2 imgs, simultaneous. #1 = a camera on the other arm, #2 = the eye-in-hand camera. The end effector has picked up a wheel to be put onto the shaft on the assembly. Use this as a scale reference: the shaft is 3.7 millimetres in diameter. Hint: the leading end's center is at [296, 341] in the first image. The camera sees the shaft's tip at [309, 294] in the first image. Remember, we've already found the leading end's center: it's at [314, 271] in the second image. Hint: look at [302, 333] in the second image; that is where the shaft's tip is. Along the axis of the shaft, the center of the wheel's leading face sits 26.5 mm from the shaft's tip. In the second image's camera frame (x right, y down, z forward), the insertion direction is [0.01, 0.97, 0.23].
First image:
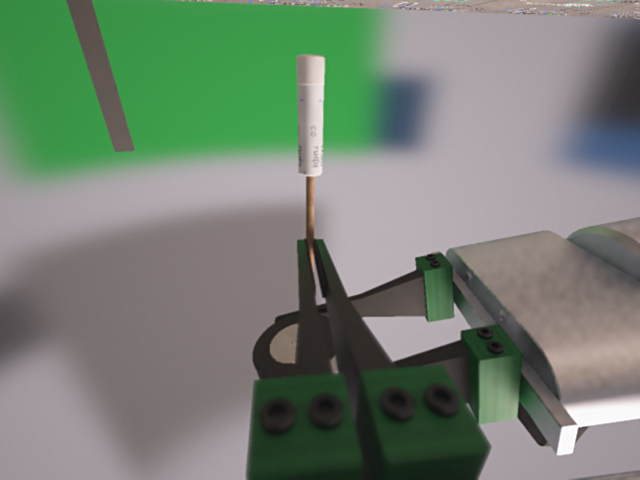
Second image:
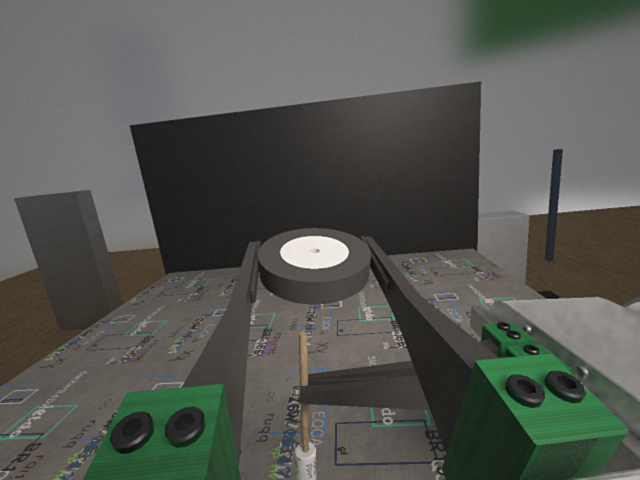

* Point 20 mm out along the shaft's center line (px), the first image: [309, 324]
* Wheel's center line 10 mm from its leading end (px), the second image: [314, 252]
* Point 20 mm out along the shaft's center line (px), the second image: [301, 292]
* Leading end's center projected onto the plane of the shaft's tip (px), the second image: [315, 324]
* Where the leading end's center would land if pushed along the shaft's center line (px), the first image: [295, 301]

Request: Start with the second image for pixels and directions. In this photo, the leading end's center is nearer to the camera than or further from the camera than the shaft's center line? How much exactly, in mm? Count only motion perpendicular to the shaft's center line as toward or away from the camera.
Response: Further, 8 mm

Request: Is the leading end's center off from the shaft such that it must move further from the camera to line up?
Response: No

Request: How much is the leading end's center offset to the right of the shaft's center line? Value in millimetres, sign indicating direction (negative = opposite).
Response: 6

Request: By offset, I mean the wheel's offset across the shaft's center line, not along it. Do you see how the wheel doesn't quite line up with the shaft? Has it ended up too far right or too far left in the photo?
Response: It's ended up too far right.

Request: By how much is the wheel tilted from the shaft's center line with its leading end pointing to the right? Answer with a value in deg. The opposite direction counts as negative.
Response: 0

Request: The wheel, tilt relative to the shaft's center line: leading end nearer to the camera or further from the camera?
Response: Further

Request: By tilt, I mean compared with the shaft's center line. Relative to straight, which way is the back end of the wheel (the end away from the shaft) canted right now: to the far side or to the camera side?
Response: Camera side
